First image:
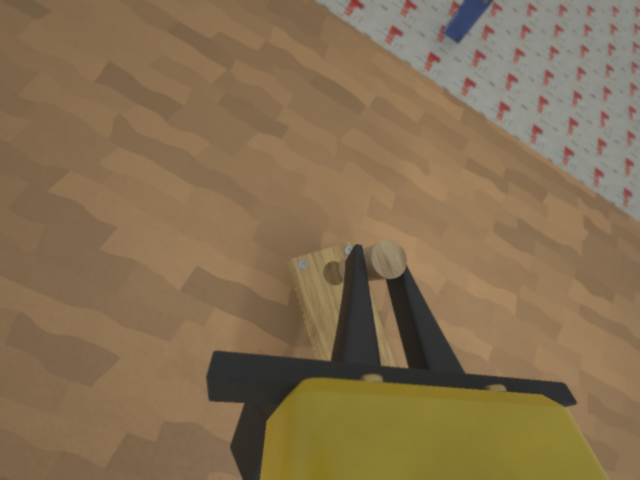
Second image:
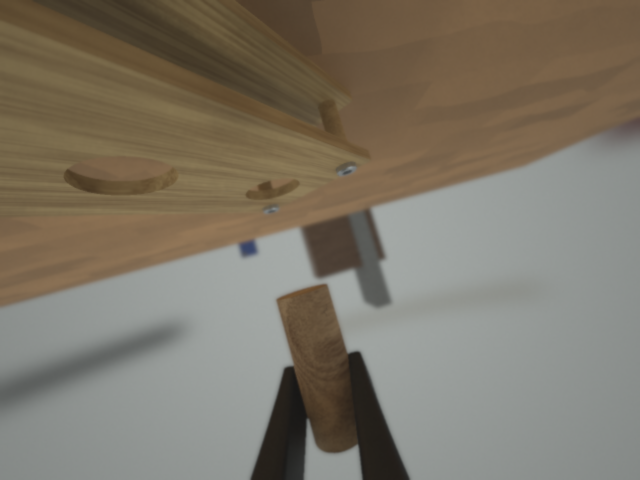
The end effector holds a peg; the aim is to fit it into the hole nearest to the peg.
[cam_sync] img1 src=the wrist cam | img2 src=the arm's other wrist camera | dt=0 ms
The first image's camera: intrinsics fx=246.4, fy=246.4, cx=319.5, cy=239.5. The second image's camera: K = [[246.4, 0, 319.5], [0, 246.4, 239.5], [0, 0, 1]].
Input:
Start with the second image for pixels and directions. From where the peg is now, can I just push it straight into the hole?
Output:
Yes. It's lined up and straight, so guide it straight in.
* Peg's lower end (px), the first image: (352, 268)
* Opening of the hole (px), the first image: (334, 273)
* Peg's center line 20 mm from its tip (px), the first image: (369, 264)
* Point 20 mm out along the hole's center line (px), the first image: (346, 270)
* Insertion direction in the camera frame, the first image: [-0.25, 0.21, 0.95]
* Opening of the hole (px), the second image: (273, 189)
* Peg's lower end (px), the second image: (301, 291)
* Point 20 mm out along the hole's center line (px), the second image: (292, 258)
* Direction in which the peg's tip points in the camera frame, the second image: [-0.28, -0.96, 0.08]
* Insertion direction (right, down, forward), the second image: [-0.28, -0.96, 0.08]
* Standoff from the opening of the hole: 29.2 mm
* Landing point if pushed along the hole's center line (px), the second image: (273, 189)
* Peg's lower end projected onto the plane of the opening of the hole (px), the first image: (334, 273)
